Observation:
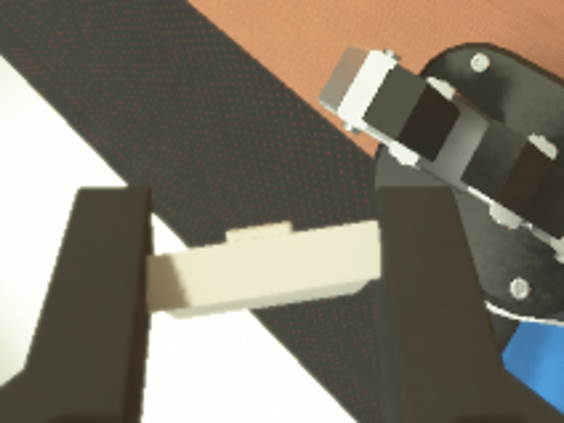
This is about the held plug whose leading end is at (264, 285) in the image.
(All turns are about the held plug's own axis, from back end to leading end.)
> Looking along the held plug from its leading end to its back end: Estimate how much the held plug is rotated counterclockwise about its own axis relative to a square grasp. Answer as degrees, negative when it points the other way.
-8
